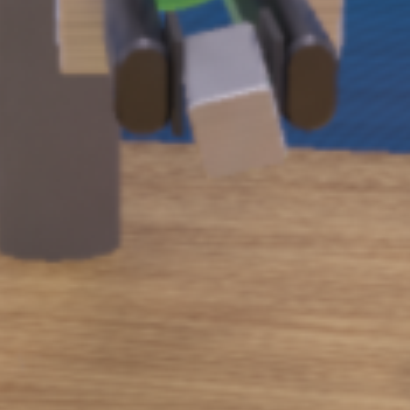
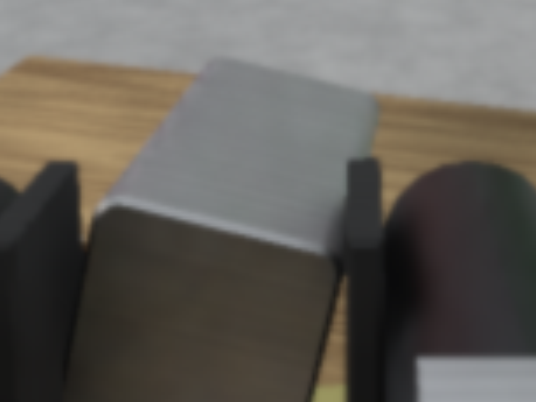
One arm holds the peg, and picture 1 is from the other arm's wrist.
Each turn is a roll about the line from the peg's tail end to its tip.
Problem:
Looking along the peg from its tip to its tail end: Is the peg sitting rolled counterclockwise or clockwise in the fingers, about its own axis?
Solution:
Counterclockwise
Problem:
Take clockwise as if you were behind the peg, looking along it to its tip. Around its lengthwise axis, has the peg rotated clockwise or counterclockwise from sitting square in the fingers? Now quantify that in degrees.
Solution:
Clockwise, 14 deg
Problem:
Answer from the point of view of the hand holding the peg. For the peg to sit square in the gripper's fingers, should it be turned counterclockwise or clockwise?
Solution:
Counterclockwise
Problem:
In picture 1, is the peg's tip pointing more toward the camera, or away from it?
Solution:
Toward
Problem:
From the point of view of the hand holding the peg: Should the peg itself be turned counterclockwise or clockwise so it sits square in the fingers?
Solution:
Counterclockwise
